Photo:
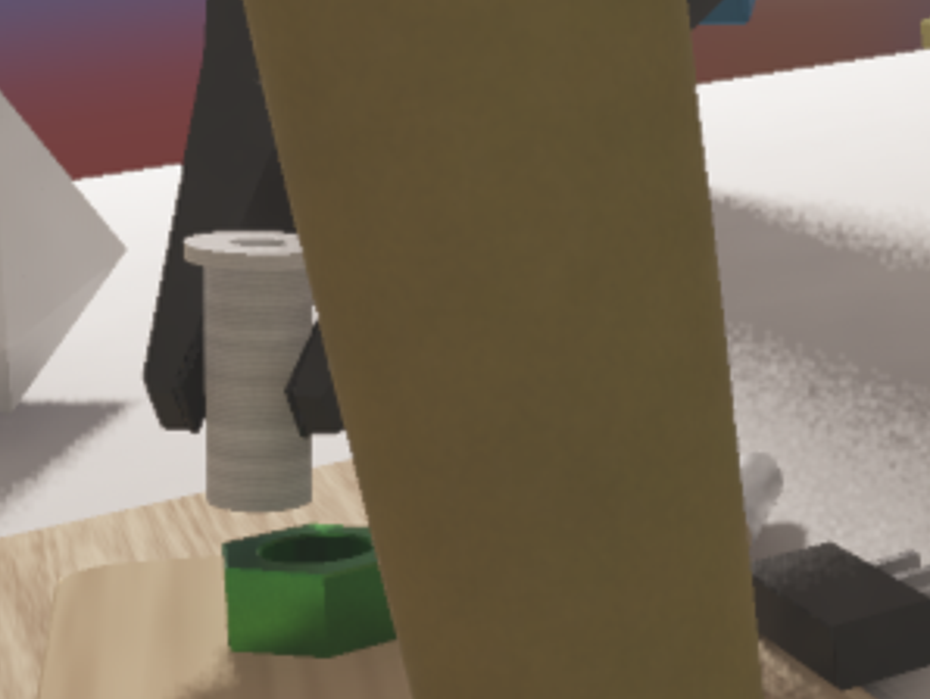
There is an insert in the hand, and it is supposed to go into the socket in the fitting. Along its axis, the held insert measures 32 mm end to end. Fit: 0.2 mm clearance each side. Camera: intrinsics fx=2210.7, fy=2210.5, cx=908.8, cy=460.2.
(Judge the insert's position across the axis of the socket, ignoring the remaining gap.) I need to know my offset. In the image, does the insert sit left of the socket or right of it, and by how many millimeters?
Left of it, 6.2 mm
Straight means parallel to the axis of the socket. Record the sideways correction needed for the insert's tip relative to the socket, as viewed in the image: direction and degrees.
Right, 3°
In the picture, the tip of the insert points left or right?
left
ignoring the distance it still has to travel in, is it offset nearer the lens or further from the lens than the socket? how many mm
further from the lens, 12.1 mm
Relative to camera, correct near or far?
Near
